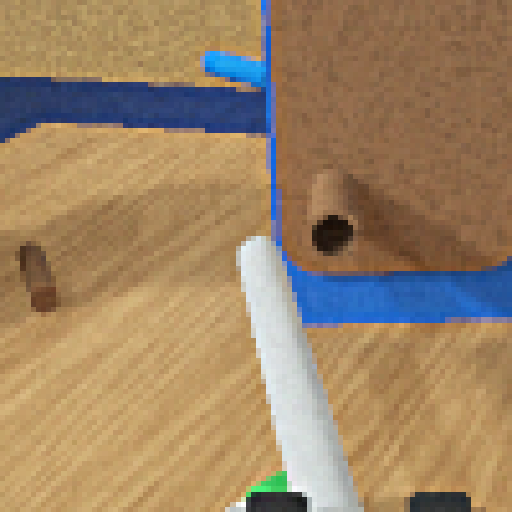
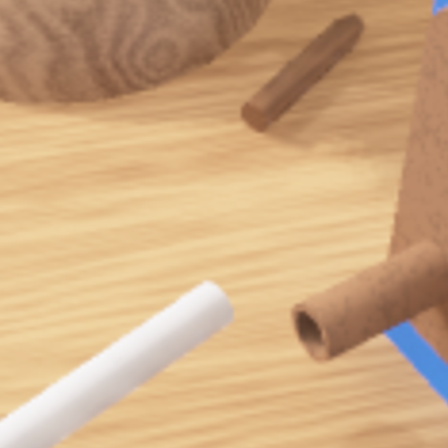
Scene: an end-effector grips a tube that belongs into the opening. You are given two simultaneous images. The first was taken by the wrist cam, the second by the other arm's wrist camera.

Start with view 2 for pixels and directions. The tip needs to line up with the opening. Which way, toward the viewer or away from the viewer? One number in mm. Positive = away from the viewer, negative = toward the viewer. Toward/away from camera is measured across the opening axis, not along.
-8.2
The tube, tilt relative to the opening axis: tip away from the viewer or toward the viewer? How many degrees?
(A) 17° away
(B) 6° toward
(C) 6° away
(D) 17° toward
C
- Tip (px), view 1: (258, 256)
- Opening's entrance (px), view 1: (333, 236)
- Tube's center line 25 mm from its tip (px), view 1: (271, 304)
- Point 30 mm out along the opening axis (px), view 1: (330, 292)
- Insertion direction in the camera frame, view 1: [0.00, -0.40, 0.92]
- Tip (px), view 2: (217, 303)
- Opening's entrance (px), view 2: (310, 333)
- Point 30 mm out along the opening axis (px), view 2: (167, 405)
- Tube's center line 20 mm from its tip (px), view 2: (133, 361)
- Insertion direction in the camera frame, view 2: [0.83, -0.46, 0.32]
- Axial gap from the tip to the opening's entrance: 9.9 mm
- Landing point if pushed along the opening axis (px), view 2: (263, 280)
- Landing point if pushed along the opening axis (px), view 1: (262, 239)
